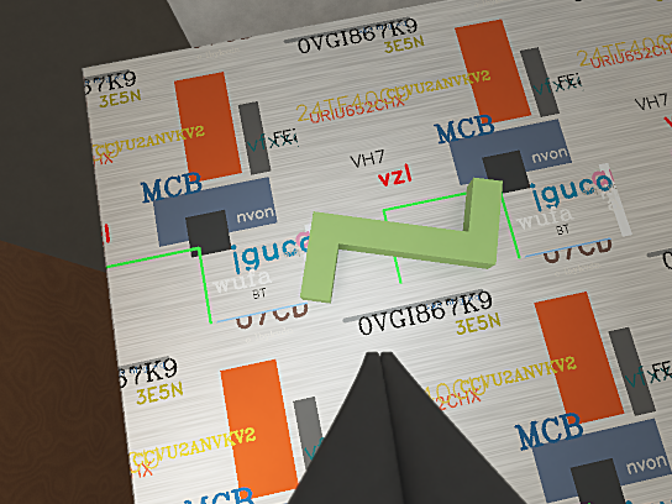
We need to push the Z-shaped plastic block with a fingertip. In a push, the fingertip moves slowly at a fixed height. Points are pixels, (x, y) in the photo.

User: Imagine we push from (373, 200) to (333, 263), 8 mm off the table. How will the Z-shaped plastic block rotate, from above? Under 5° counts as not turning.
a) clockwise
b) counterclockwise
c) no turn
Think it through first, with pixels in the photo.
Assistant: In the photo, it goes mostly down.
The center of mass is at (402, 240).
The push's line passes left of the center of mass.
Pushing down, left of the center of mass, turns it counterclockwise.
Answer: b
